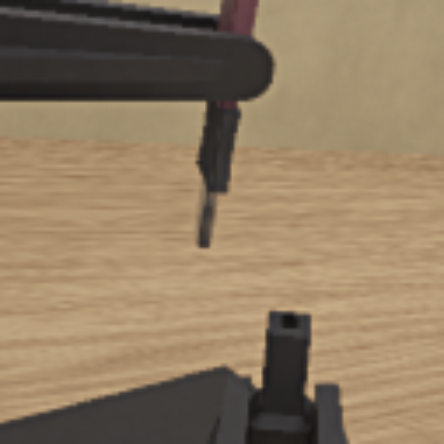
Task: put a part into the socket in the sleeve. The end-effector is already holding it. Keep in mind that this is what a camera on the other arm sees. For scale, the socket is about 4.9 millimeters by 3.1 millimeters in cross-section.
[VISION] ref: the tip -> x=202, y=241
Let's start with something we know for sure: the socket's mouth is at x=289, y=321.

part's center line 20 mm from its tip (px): x=219, y=128
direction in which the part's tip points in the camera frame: [-0.17, 0.93, 0.32]
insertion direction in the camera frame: [-0.09, 0.99, 0.14]
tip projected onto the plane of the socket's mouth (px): x=198, y=281
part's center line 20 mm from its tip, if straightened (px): x=211, y=119
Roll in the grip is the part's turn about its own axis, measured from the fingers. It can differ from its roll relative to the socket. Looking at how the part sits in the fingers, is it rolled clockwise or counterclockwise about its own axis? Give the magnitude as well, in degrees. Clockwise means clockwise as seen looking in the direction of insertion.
Unclear from this view: probably between 36° clockwise and 25° counterclockwise. I'd look again from closer, or from another side.
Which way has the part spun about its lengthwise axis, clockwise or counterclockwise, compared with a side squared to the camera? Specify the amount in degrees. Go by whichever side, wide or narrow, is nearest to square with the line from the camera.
Unclear from this view: somewhere between 31° clockwise and 30° counterclockwise. A closer look or another angle would help.
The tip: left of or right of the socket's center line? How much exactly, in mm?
left, 14.5 mm
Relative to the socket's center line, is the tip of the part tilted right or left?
left
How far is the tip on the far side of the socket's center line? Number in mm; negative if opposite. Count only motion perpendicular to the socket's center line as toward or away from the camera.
13.3
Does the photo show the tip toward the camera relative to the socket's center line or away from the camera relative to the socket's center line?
away
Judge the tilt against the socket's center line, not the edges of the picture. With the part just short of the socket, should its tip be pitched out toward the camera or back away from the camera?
Out toward the camera
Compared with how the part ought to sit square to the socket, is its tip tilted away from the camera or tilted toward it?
Away from the camera
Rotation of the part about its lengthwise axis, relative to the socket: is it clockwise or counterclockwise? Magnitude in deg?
Unclear from this view: probably between 35° clockwise and 26° counterclockwise. A closer look or another angle would help.
